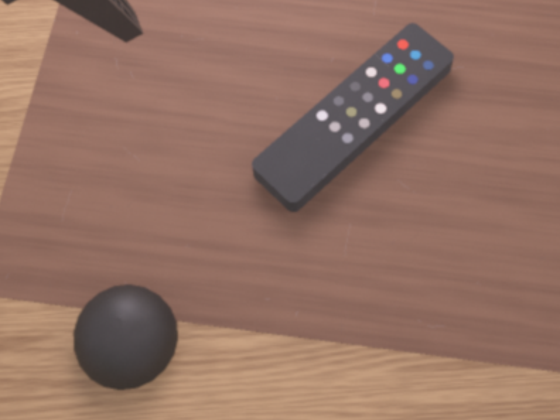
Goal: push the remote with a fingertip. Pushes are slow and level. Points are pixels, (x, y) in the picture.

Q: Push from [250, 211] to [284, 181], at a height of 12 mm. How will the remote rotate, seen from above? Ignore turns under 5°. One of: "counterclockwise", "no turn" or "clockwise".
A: no turn
